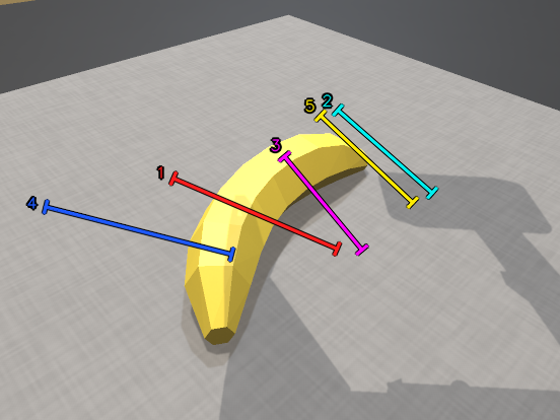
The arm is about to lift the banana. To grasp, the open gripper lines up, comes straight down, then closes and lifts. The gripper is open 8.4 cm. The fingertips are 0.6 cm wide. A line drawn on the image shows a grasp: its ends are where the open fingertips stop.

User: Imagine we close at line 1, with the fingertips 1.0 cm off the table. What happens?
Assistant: It's held firmly, and lifts cleanly.
